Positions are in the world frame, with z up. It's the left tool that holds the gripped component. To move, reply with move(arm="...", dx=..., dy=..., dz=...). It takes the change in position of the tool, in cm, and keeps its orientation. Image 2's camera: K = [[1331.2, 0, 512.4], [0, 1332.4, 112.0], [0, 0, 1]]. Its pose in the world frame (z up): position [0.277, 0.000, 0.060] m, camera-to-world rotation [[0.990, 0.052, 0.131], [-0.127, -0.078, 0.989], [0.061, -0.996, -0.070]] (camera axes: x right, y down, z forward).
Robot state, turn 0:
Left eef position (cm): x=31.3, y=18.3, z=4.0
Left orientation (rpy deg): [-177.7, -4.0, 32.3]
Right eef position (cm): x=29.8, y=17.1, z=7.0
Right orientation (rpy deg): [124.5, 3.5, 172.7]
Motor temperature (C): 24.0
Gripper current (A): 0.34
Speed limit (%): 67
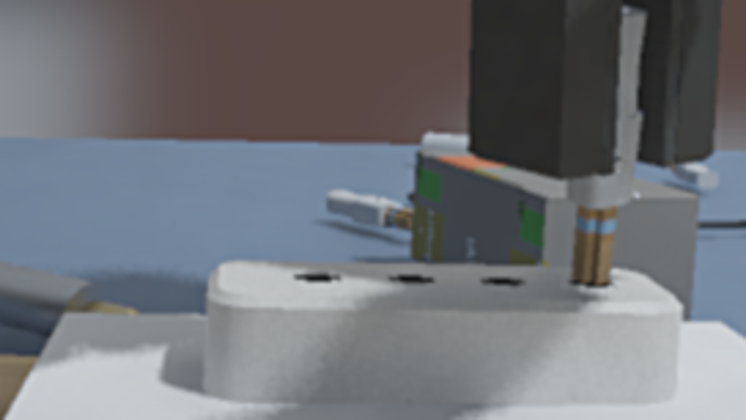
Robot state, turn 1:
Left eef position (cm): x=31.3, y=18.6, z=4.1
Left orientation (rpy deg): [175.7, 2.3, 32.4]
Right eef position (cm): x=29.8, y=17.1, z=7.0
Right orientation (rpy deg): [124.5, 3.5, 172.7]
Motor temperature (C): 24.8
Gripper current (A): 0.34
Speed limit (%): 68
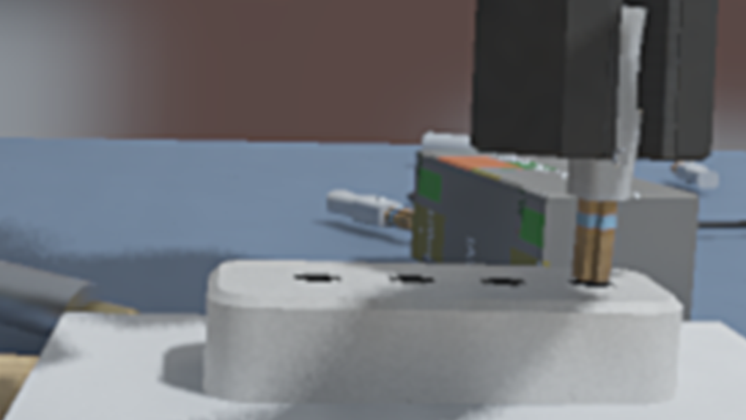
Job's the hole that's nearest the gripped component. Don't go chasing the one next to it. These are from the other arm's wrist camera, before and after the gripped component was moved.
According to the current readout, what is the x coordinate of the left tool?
31.3
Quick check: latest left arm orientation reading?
[175.7, 2.3, 32.4]
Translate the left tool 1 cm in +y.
move(arm="left", dx=0.0, dy=1.0, dz=0.0)
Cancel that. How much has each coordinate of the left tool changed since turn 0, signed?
x=0.0, y=0.3, z=0.1
